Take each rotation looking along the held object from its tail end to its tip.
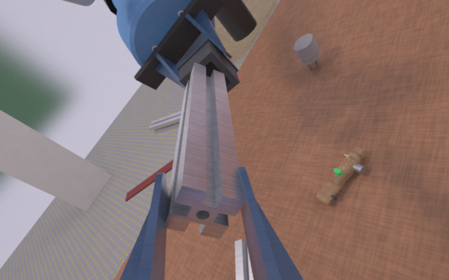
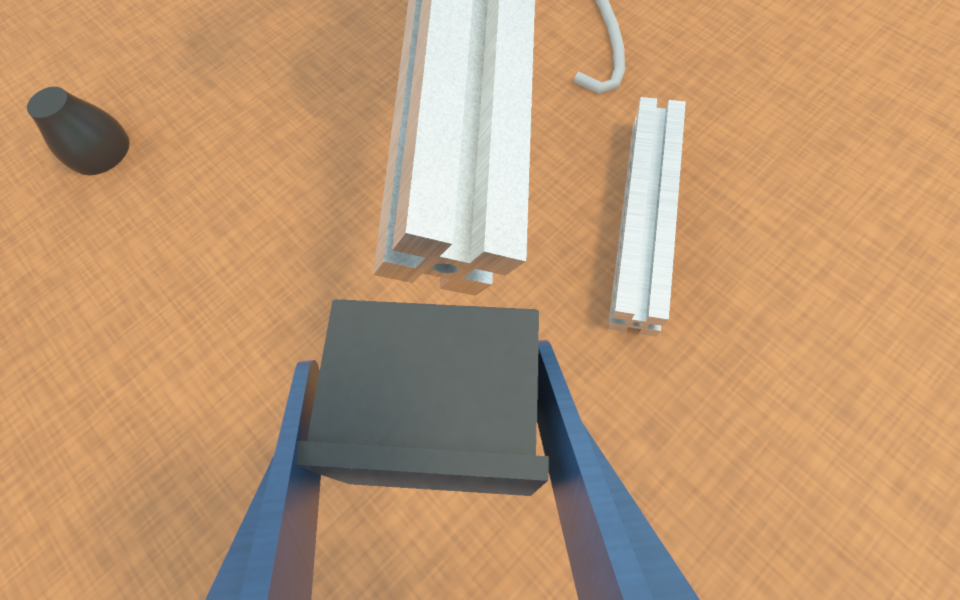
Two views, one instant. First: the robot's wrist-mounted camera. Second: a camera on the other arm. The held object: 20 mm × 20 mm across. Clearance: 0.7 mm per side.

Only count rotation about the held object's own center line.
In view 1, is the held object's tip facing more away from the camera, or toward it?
away
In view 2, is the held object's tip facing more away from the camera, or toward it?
toward
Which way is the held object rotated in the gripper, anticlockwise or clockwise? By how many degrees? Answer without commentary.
clockwise, 23 degrees
